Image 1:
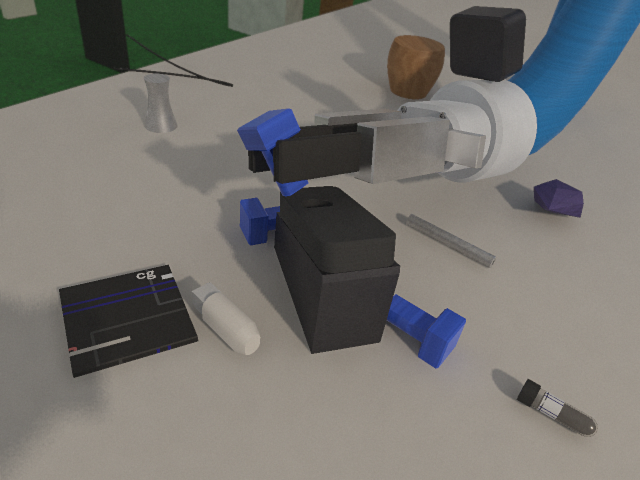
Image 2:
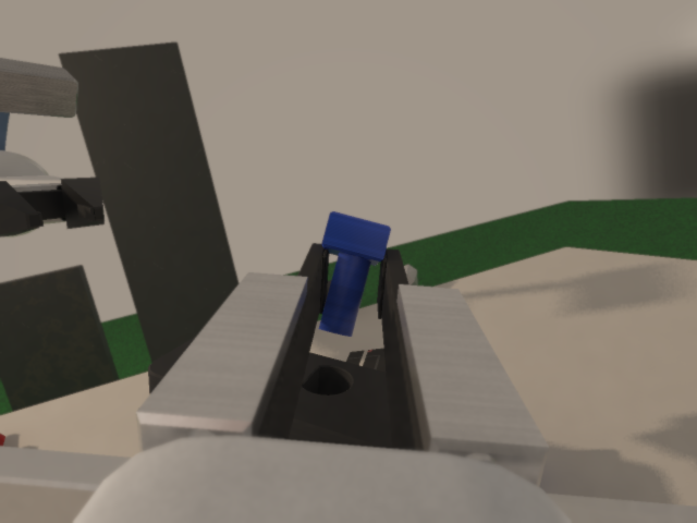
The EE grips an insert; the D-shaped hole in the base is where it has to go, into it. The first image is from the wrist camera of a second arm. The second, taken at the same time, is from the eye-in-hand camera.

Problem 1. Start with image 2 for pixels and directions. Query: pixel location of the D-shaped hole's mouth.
[325, 379]
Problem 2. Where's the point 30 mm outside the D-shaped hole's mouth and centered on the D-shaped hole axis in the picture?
[331, 298]
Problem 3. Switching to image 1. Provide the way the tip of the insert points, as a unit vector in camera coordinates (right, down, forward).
[0.38, 0.83, 0.42]
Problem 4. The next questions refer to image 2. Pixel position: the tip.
[331, 330]
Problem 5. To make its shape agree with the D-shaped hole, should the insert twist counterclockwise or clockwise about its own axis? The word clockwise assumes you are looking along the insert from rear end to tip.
clockwise
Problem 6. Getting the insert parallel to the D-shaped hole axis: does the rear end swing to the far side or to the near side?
near side
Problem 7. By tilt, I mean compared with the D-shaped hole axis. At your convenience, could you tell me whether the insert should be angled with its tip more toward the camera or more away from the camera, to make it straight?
Away
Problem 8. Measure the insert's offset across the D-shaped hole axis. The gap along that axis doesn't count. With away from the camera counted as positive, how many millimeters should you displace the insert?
-15 mm
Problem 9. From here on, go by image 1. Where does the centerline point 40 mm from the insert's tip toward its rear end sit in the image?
[264, 121]
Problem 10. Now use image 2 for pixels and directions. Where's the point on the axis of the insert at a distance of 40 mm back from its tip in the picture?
[358, 228]
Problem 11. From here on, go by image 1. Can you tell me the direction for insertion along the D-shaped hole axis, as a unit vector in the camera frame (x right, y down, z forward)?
[-0.02, 0.93, 0.37]
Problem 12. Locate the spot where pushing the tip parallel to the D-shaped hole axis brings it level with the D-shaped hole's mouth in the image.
[295, 208]
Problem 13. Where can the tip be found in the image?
[295, 188]
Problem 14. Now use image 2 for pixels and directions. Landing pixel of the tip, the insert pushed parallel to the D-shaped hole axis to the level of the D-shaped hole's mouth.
[329, 357]
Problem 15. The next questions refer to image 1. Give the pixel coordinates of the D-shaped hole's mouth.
[316, 203]
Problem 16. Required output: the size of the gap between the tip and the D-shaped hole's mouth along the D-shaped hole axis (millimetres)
11 mm
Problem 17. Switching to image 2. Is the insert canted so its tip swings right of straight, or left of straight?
Left
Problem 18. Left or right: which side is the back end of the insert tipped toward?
Right
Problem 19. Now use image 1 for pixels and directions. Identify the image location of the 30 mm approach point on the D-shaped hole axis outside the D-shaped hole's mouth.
[317, 152]
